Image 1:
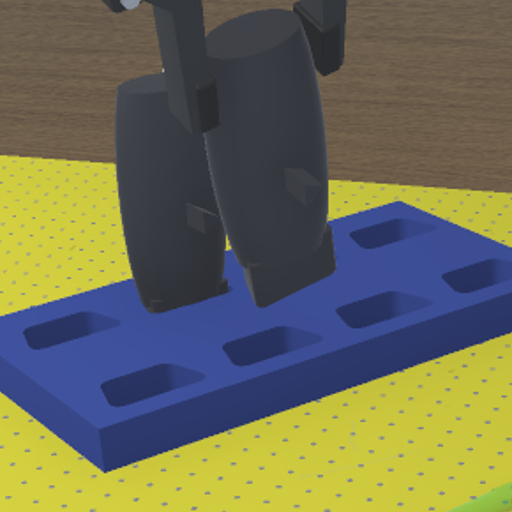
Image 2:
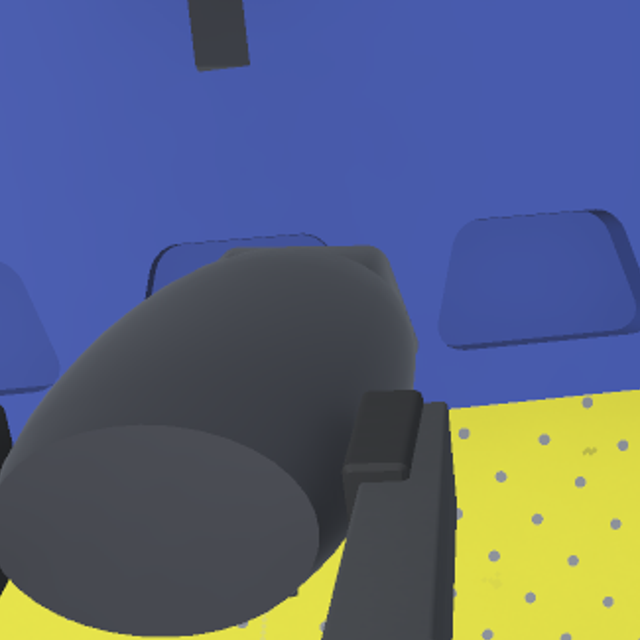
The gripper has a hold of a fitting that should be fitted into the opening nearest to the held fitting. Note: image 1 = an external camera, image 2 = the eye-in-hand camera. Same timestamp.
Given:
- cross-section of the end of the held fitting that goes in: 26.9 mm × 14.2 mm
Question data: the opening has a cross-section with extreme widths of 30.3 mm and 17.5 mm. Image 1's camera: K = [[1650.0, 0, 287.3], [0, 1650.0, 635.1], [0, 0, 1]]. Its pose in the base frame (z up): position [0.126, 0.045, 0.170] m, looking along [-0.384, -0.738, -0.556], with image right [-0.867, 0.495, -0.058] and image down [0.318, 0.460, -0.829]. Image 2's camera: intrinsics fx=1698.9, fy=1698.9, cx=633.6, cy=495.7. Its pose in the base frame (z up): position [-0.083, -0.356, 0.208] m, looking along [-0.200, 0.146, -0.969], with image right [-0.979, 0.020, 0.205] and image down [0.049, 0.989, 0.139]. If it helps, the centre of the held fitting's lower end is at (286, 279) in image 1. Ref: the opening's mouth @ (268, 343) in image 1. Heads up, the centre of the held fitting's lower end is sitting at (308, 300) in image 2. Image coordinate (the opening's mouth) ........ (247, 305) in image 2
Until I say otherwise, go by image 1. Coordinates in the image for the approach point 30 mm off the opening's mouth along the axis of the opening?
(261, 244)
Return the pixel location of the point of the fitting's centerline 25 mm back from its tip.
(275, 206)
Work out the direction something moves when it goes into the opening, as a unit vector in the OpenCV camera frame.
[0.06, 0.83, 0.56]
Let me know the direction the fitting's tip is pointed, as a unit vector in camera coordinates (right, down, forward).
[0.11, 0.63, 0.76]
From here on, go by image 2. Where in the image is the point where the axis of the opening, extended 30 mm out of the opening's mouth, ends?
(243, 312)
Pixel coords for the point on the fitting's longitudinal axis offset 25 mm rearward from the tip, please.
(271, 356)
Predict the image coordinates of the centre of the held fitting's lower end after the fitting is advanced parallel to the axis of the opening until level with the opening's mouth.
(306, 297)
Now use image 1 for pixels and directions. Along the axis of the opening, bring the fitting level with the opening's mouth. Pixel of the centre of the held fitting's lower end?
(289, 336)
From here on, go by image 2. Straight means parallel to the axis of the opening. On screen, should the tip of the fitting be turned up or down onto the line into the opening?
down
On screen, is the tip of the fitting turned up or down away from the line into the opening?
up
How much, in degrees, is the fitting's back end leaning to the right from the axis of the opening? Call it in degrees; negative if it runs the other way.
-11
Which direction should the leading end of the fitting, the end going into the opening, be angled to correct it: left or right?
left
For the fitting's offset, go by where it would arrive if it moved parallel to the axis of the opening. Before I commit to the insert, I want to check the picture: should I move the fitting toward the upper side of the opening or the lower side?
Move it toward the lower side in the picture.
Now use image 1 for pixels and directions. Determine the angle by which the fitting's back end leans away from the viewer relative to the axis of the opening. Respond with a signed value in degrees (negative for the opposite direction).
-16
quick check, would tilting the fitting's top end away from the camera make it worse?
no
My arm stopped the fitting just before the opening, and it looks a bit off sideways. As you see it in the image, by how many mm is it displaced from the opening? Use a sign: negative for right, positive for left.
-6.4 mm
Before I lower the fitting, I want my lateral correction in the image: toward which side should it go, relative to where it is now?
The left.
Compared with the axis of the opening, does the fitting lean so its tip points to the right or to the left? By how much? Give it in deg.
4° right
